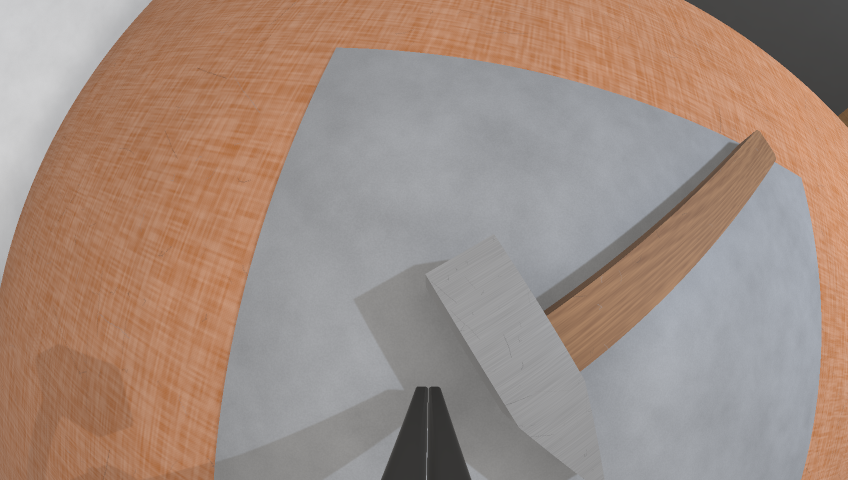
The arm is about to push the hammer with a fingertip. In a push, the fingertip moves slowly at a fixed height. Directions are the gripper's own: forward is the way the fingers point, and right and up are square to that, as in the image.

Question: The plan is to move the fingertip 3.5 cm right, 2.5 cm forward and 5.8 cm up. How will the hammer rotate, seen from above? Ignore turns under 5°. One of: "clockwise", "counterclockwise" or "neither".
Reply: clockwise

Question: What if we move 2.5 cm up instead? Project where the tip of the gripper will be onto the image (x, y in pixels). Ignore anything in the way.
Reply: (429, 341)

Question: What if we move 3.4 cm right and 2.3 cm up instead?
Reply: (516, 346)
